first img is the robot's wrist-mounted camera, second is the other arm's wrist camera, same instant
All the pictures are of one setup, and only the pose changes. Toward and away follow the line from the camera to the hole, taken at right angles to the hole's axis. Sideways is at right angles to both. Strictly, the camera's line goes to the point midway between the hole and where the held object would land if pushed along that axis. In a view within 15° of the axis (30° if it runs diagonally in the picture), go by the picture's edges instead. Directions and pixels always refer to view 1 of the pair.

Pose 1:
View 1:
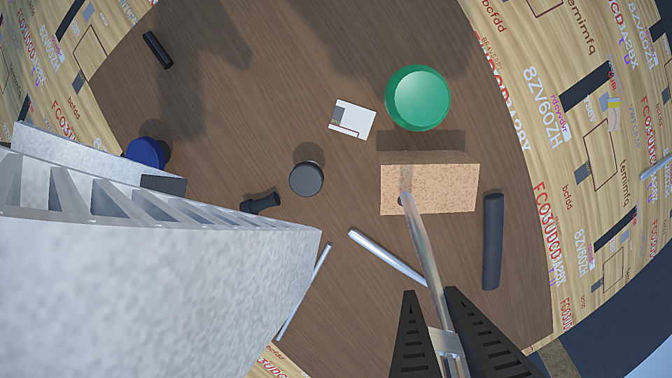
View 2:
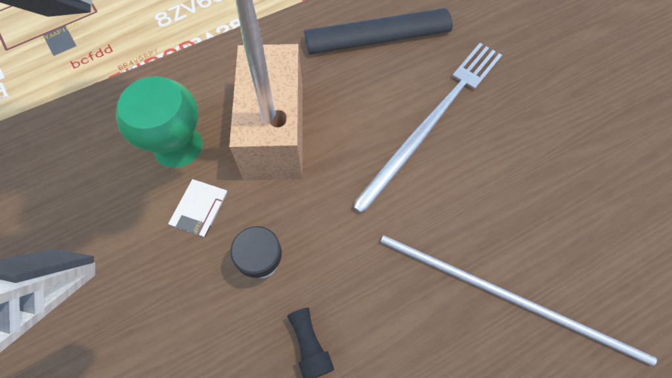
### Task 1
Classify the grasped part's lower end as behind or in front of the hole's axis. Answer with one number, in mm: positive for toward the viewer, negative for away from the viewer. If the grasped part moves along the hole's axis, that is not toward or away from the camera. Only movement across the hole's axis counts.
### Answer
4.6
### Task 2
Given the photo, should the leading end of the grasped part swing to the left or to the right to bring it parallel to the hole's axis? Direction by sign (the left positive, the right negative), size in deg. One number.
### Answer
2
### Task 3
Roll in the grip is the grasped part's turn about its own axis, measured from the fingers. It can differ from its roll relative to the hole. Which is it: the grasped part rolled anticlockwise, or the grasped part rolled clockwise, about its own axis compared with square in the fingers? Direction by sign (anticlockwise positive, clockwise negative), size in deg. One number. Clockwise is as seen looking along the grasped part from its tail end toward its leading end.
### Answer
-25
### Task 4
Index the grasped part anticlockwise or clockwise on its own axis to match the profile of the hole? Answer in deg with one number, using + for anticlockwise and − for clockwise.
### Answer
25
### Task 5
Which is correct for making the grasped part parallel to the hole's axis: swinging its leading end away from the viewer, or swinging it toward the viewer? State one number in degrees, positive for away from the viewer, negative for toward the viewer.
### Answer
0
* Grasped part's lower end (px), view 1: (405, 194)
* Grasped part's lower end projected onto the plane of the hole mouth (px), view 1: (405, 193)

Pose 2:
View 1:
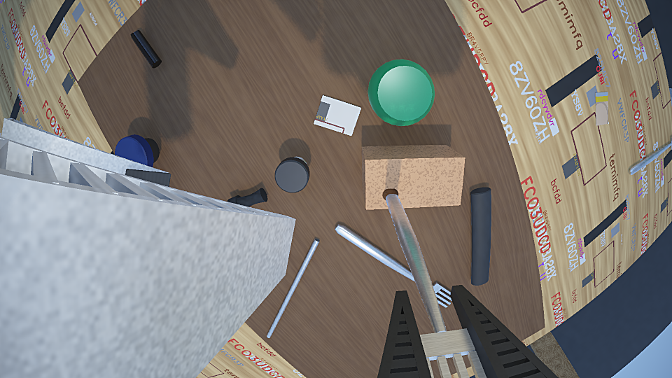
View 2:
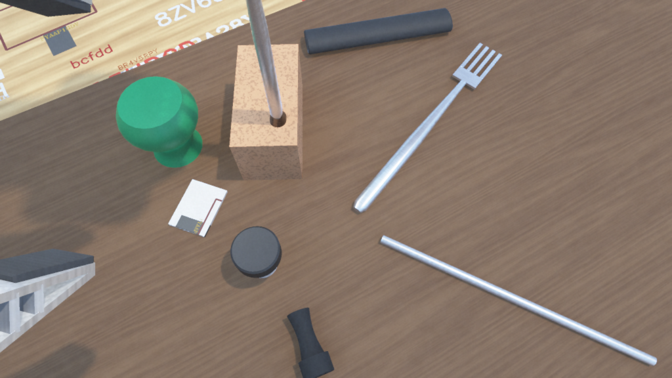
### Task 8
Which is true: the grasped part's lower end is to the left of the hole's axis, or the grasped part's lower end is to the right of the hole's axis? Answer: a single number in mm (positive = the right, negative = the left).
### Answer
0.0
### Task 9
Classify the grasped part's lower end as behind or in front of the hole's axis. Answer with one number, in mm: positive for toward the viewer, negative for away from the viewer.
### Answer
0.0
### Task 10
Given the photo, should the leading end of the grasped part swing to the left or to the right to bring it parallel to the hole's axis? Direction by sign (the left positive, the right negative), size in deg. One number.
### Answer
0
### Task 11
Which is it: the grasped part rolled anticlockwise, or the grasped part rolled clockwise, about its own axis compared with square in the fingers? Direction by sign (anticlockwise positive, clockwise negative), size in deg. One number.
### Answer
0
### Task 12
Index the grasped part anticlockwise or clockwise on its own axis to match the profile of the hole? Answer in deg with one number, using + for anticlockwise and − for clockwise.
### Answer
0
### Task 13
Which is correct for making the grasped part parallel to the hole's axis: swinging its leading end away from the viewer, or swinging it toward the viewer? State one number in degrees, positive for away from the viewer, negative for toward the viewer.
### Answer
0
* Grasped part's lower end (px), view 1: (391, 196)
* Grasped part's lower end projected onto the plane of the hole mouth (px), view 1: (390, 194)
